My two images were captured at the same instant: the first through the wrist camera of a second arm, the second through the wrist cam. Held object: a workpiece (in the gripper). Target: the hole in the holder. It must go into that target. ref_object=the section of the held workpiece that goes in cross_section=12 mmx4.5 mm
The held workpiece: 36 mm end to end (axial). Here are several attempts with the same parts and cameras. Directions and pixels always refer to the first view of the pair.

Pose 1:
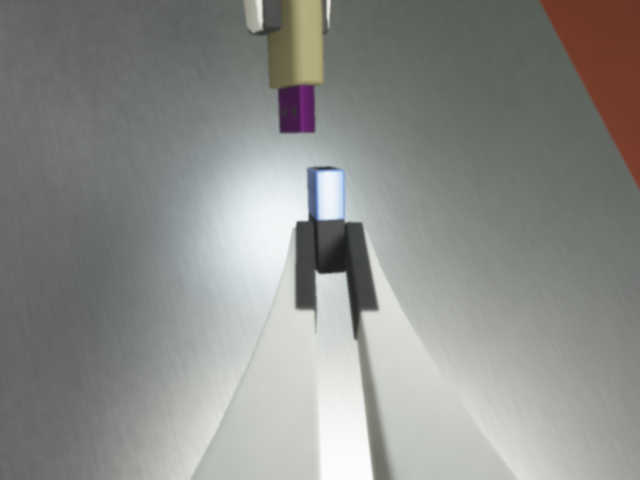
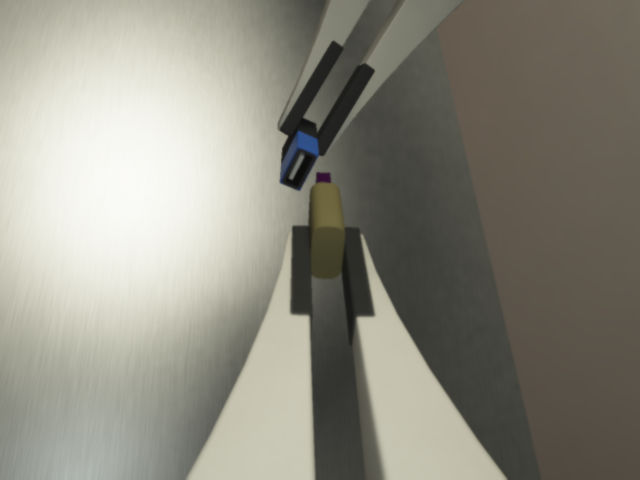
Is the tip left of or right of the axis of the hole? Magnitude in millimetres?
Left, 7 mm

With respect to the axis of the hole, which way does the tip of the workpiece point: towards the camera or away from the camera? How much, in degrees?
0°

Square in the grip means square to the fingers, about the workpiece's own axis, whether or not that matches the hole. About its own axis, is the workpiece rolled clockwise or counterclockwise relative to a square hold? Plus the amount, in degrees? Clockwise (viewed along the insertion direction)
0°
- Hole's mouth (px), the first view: [324, 168]
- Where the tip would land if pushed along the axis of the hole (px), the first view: [298, 169]

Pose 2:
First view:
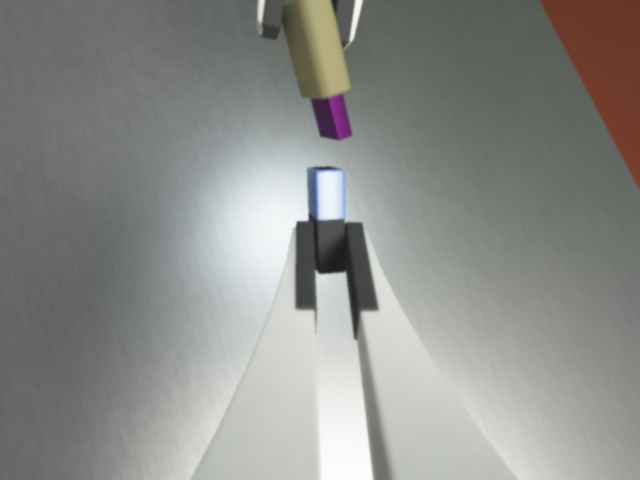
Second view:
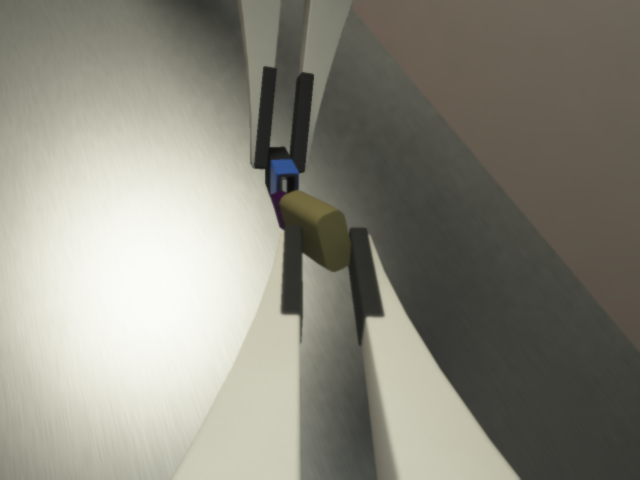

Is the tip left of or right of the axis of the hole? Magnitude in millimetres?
Right, 3 mm

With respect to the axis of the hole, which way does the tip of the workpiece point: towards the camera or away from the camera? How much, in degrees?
Away, 12°

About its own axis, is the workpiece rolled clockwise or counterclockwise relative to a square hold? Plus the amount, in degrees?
Counterclockwise, 18°
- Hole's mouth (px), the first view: [324, 168]
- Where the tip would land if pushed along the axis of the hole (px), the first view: [336, 167]

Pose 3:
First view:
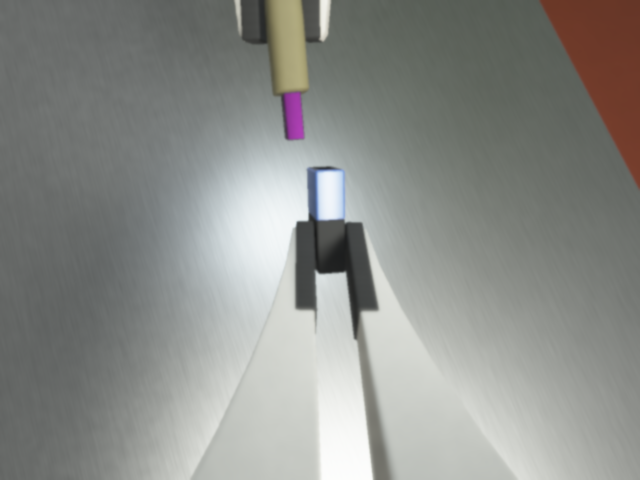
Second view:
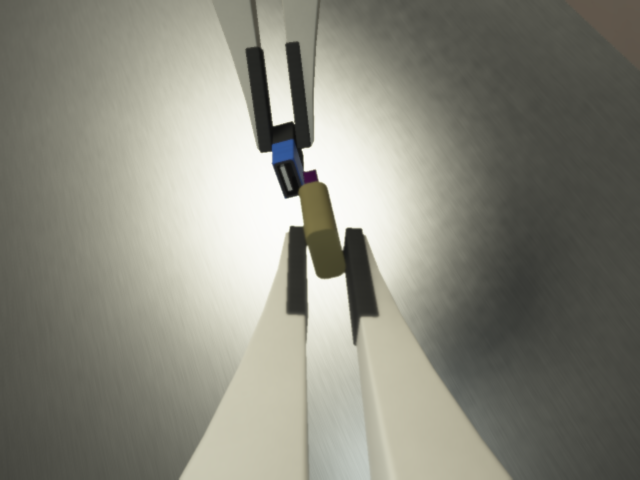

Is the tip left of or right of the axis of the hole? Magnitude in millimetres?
Left, 8 mm

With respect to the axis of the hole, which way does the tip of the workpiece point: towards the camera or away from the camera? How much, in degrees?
Away, 1°

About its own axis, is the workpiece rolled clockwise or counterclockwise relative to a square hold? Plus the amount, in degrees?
Counterclockwise, 15°
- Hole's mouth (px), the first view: [324, 168]
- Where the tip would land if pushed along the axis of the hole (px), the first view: [295, 169]

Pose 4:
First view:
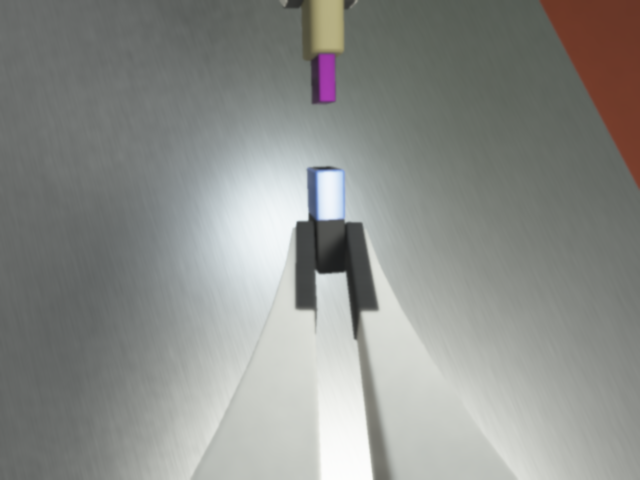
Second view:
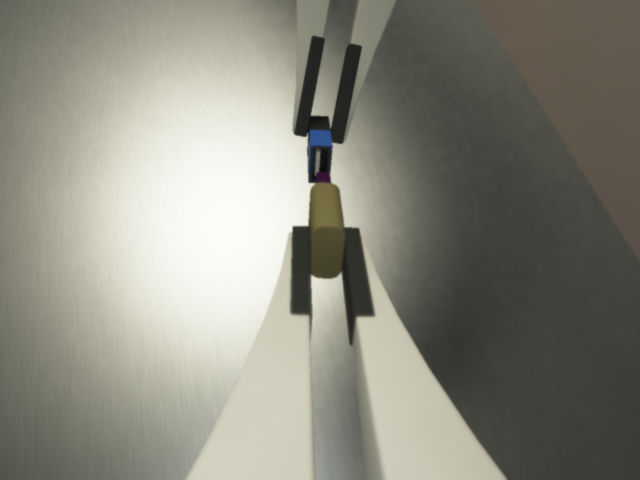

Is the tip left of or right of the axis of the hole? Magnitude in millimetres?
0 mm

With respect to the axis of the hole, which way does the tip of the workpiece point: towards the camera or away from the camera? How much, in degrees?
0°

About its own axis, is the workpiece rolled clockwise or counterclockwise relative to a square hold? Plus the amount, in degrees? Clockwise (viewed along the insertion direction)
0°
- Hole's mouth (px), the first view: [324, 168]
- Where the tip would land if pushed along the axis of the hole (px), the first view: [324, 168]

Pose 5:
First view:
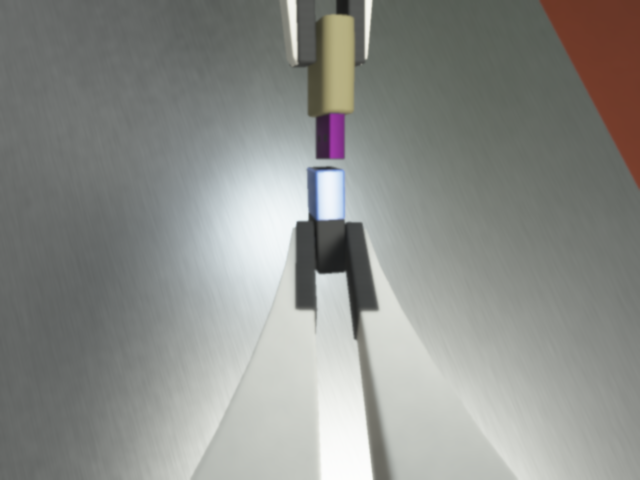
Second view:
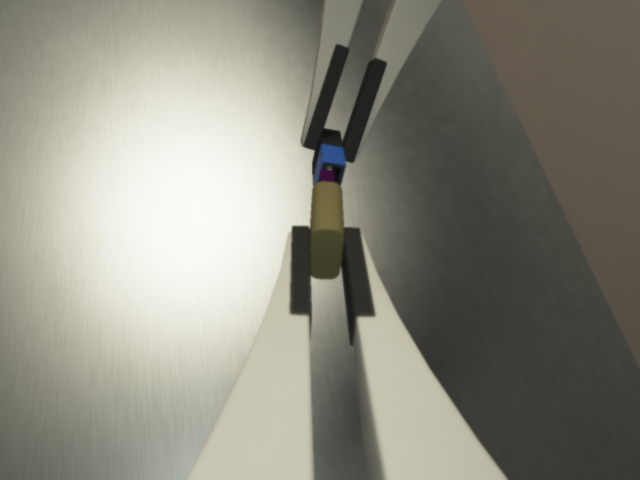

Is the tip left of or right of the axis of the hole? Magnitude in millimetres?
Right, 1 mm

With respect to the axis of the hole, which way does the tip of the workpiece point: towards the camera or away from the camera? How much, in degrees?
Towards, 3°

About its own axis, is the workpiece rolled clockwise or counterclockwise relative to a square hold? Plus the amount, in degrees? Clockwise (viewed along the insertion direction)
0°
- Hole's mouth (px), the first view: [324, 168]
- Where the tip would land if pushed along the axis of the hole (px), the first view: [329, 168]

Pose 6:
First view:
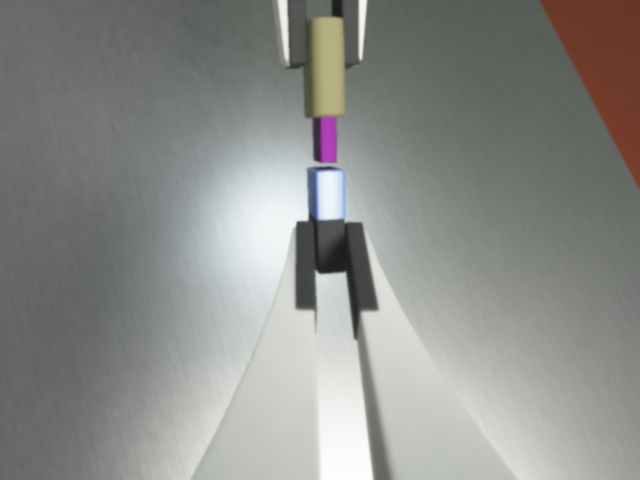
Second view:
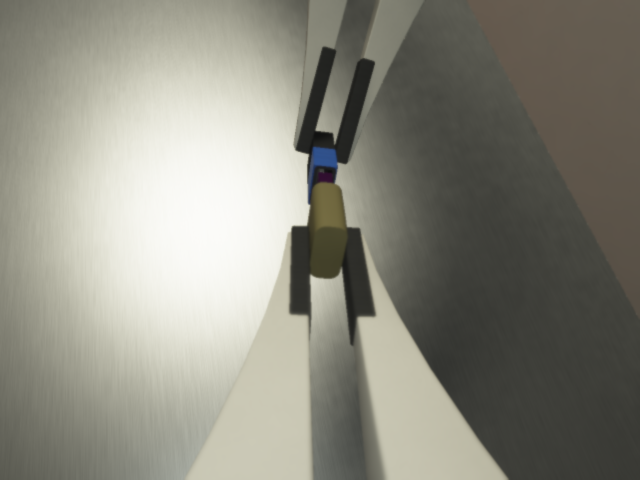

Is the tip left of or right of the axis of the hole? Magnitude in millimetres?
0 mm

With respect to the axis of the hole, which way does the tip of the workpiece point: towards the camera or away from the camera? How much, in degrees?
0°

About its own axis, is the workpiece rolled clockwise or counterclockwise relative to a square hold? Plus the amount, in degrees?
Clockwise, 5°
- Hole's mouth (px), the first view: [324, 168]
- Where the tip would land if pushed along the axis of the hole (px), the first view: [324, 168]
